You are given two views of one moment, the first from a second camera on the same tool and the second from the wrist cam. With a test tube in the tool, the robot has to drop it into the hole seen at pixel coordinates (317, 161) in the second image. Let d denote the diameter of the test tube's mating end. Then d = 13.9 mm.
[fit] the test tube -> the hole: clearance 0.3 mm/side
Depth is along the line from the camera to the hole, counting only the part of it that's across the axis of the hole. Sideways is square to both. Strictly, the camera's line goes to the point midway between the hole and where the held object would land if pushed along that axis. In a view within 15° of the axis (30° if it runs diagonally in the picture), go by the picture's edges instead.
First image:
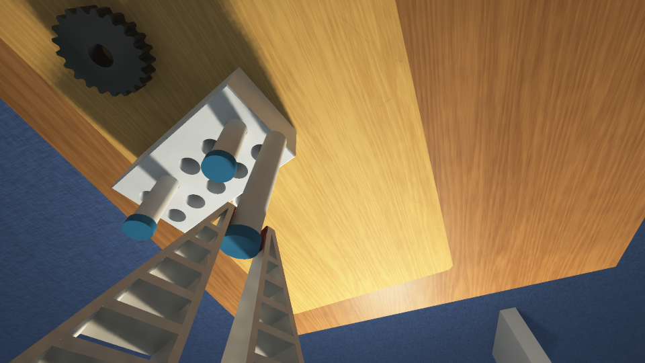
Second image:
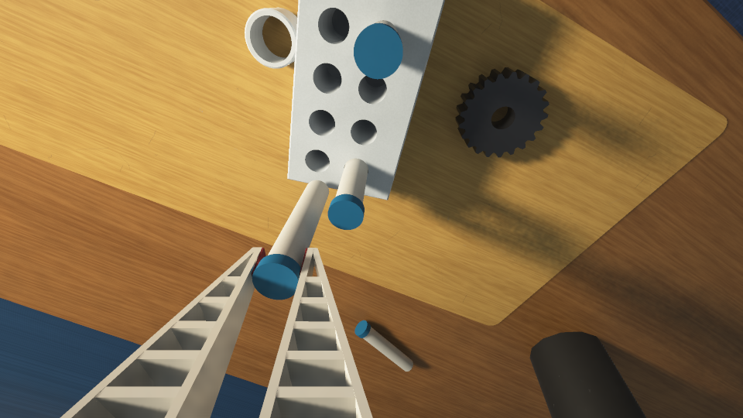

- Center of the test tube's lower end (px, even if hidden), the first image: [276, 139]
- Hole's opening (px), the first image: [261, 153]
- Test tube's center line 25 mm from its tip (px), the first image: [268, 162]
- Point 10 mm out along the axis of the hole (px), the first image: [259, 160]
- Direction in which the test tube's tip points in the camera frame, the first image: [0.06, -0.65, 0.76]
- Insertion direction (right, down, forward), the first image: [-0.06, -0.59, 0.80]
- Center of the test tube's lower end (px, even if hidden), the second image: [317, 190]
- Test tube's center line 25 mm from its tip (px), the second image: [309, 208]
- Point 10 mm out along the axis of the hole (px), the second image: [313, 168]
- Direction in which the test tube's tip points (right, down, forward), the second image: [0.02, -0.44, 0.90]
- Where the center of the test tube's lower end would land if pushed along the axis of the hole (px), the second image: [319, 186]
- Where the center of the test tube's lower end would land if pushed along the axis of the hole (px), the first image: [276, 136]

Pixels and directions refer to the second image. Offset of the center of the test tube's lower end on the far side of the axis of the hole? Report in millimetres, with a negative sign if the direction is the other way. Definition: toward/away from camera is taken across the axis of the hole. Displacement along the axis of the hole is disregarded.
15.7

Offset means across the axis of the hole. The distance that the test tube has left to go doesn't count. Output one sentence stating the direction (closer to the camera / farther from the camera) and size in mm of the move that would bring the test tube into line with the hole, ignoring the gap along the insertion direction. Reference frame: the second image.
Move it 15.7 mm closer to the camera.

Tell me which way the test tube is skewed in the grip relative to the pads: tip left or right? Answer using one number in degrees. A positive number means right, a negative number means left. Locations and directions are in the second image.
2

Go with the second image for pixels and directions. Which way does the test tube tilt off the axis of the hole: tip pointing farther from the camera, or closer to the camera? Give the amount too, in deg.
8 deg farther

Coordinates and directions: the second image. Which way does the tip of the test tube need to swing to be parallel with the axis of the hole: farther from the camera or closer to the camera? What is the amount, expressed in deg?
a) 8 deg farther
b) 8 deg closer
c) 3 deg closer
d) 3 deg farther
b

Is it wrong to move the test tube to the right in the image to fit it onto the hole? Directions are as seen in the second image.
Yes

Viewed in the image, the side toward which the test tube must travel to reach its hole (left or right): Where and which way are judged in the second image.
Left
